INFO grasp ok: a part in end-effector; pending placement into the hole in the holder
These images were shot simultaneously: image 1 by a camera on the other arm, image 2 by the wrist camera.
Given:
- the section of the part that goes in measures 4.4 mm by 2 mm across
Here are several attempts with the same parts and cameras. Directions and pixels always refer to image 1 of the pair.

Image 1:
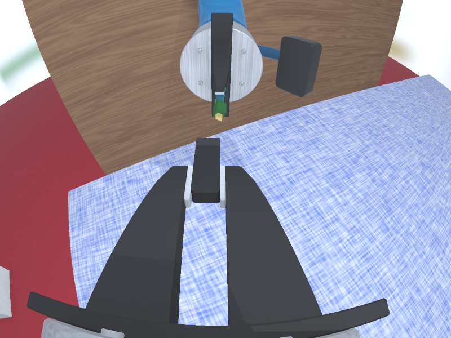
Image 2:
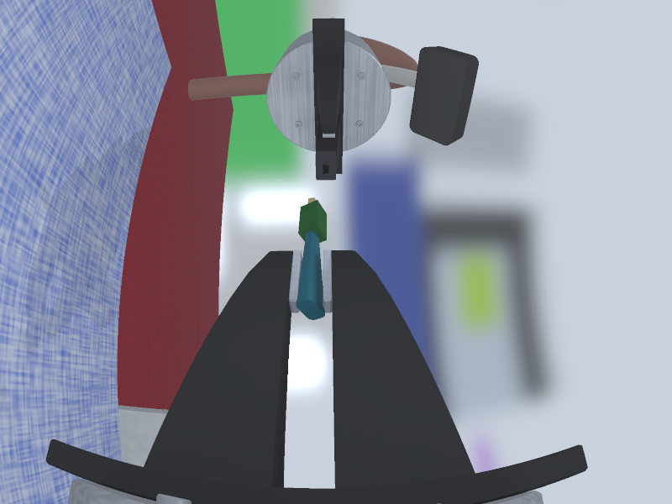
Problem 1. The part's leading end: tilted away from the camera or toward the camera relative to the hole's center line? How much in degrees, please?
Away, 1°
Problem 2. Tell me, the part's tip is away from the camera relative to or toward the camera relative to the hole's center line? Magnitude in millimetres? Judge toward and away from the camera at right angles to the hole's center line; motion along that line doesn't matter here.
Away, 3.7 mm
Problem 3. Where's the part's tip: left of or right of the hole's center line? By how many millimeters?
Right, 5.4 mm
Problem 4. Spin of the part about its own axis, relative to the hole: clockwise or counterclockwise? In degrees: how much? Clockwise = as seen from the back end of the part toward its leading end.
Counterclockwise, 27°
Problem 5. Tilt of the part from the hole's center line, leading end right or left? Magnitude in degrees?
Left, 1°

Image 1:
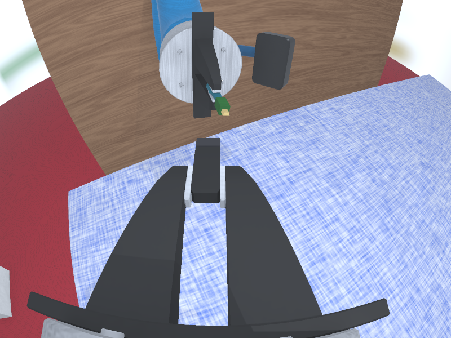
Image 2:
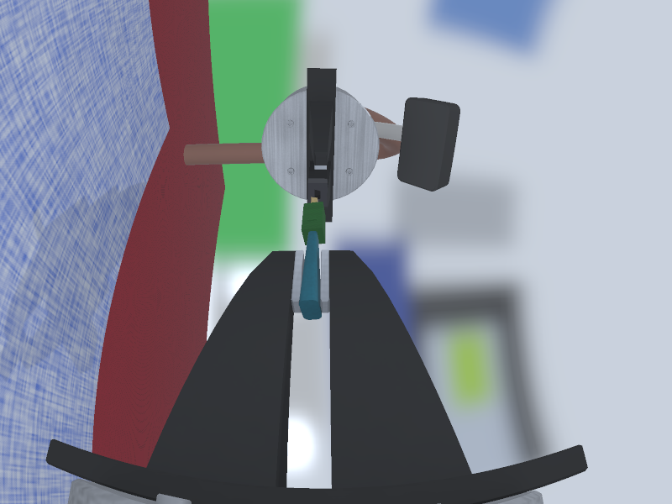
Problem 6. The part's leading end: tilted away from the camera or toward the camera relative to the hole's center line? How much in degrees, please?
Toward, 1°
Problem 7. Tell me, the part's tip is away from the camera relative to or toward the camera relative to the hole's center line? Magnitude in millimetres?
Away, 0.7 mm
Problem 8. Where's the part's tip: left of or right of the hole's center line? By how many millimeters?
Right, 9.7 mm
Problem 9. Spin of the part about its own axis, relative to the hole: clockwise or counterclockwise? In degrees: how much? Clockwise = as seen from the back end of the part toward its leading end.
Counterclockwise, 9°
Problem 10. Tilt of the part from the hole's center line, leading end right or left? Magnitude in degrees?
Right, 13°

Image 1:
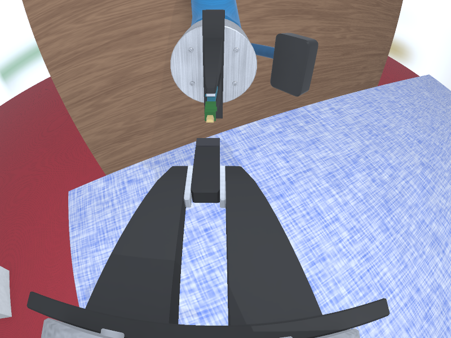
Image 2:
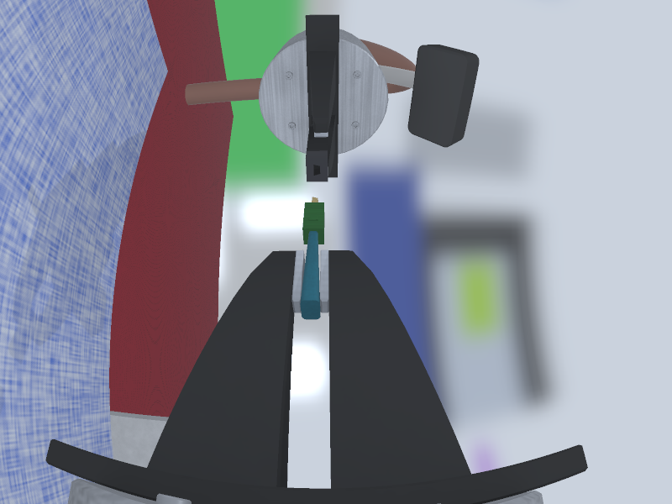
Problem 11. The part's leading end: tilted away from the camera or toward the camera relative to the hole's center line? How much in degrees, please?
0°
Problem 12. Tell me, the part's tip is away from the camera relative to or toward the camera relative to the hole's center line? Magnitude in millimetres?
0.0 mm
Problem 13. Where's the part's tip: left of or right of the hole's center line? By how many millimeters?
0.0 mm
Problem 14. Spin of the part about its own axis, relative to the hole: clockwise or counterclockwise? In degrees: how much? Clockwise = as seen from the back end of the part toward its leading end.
0°
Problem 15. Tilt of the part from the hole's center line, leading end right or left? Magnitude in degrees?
0°

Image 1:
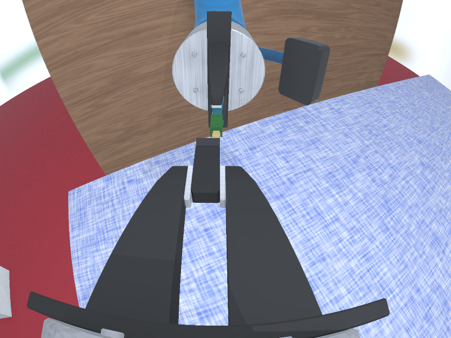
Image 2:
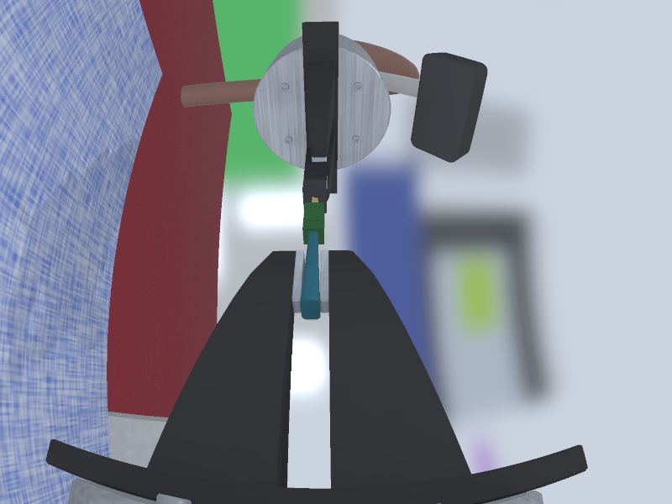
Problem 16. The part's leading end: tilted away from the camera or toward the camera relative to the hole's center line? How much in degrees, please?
0°
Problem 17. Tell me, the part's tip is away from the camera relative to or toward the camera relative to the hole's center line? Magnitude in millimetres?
Toward, 0.5 mm
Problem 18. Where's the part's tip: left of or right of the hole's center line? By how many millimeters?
Right, 3.7 mm
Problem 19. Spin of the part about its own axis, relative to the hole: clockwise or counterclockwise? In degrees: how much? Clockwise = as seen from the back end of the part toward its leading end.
0°
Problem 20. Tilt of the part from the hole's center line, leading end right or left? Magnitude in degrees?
Left, 1°

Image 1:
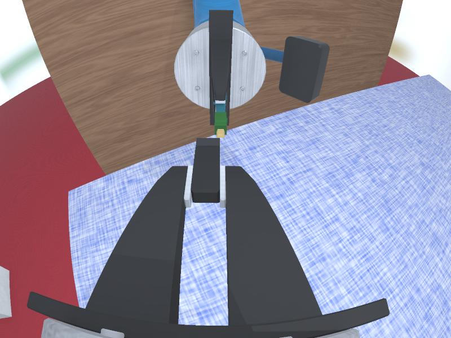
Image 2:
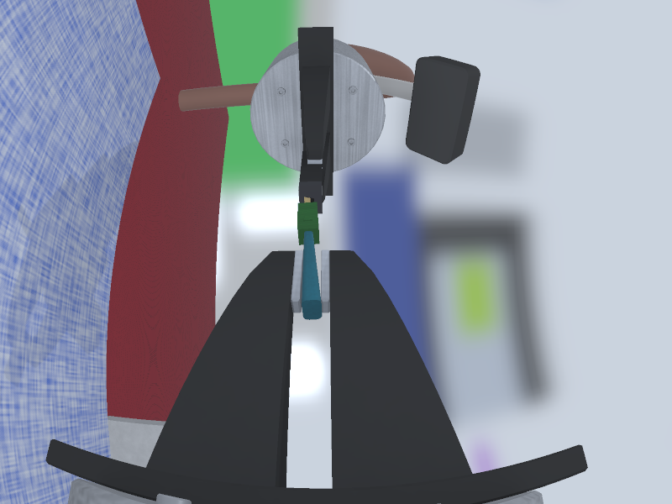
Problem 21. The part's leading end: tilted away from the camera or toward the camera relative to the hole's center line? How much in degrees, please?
Away, 3°
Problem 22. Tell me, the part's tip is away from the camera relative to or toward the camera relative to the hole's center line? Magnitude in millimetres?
Away, 0.5 mm
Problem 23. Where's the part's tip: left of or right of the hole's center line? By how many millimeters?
Right, 6.1 mm
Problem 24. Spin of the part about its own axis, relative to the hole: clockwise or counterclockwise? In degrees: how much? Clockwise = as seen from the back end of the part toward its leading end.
0°
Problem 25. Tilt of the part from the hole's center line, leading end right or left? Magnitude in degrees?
0°
